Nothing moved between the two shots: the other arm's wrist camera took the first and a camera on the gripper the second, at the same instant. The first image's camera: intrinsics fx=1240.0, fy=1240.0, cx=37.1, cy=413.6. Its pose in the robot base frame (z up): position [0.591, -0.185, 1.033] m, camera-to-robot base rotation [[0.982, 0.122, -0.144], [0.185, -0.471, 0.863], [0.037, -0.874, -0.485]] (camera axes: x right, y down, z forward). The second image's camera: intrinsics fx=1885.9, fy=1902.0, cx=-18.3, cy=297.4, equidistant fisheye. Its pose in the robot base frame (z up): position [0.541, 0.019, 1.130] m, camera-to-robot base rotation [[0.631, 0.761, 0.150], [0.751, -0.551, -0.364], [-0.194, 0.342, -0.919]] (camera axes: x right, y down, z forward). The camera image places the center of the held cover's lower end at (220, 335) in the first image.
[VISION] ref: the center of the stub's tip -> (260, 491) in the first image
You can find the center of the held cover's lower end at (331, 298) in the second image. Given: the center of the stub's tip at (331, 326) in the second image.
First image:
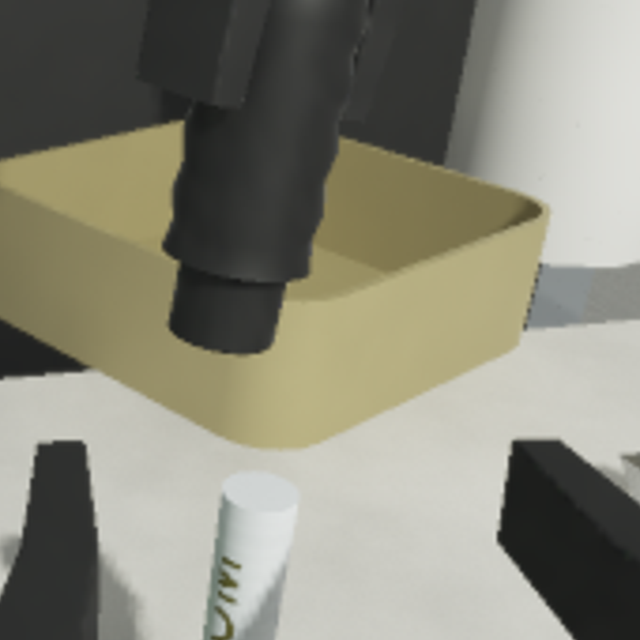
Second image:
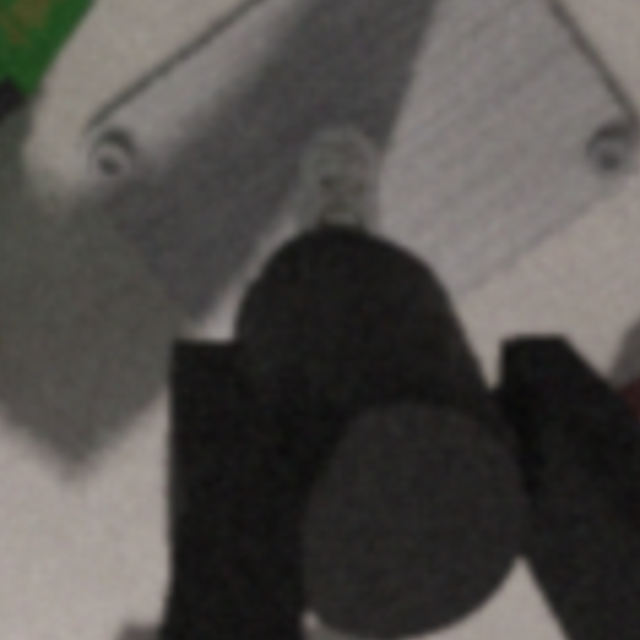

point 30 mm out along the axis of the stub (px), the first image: (288, 303)
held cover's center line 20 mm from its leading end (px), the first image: (247, 199)
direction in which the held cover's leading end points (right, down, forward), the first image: [-0.13, 0.91, 0.40]
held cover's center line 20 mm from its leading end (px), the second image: (355, 377)
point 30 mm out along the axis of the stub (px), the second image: (324, 440)
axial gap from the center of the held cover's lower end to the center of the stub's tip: 21.0 mm
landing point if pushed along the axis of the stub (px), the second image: (335, 230)
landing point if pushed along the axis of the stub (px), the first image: (205, 460)

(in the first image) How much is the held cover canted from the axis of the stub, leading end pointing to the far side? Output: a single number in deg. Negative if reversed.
-6

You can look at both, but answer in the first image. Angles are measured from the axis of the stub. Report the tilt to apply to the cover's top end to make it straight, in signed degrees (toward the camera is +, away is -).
+6°

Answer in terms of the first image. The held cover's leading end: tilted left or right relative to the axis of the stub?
left

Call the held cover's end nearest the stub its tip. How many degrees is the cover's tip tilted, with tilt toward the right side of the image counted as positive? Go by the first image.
-4°

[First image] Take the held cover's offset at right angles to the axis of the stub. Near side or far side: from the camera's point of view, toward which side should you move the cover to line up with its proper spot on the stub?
Near side

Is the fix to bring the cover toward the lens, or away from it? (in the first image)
Toward the lens, 6.6 mm.
